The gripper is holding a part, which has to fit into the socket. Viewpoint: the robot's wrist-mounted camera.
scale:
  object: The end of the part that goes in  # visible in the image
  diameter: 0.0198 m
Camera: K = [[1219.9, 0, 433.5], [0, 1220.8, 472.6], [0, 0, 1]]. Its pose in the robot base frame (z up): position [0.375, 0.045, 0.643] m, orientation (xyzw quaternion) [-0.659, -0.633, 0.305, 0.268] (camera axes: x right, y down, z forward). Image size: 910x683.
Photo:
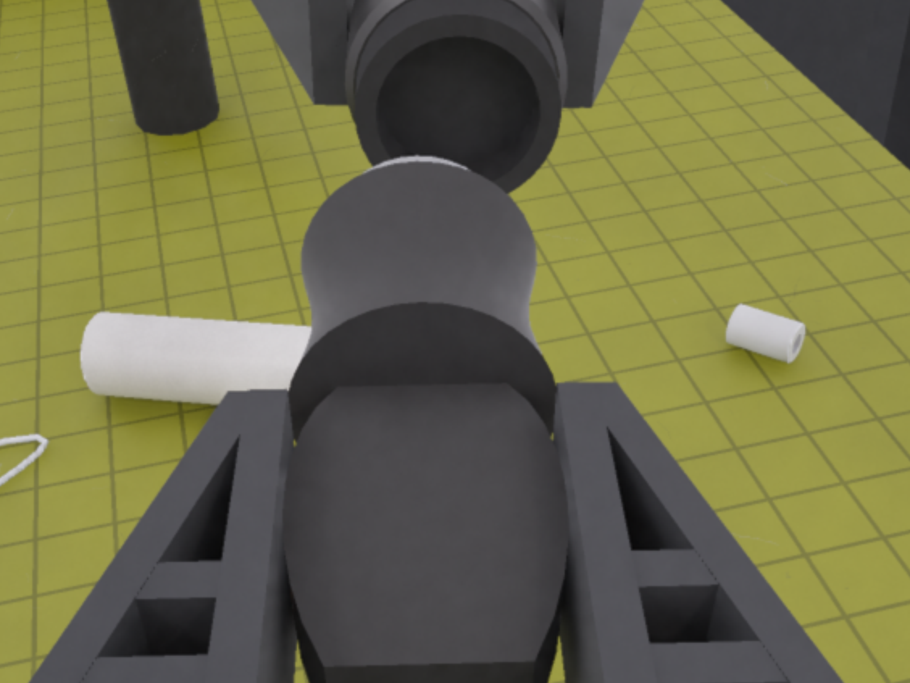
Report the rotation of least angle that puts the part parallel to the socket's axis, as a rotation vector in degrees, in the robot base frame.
[0, 0, -1]
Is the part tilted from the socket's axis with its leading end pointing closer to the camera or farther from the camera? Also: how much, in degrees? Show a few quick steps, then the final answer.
If it were straight, the part would be seen about 32° from end-on
It's seen about 33° from end-on
Its tail end leans 33 - 32 = 1° farther from the camera, so its leading end points closer to the camera
Final answer: 1° closer
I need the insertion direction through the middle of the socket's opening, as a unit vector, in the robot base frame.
[-1.00, 0.00, 0.02]
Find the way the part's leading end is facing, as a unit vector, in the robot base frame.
[-1.00, -0.01, 0.03]
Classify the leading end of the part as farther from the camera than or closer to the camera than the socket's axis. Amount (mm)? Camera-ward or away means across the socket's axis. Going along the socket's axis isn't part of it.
0.1 mm farther
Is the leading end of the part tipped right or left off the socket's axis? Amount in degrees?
1° left
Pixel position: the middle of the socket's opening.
(458, 116)
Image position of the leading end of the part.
(418, 234)
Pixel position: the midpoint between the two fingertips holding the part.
(424, 460)
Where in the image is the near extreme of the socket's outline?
(456, 36)
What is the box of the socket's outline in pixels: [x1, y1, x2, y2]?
[376, 36, 540, 188]
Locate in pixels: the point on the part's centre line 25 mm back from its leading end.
(422, 381)
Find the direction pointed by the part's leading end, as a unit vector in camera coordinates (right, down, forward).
[-0.02, -0.69, 0.72]
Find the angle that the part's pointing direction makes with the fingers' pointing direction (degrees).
0
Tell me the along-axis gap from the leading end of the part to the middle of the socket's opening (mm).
26.3
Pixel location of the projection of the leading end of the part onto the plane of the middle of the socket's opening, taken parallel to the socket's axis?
(417, 118)
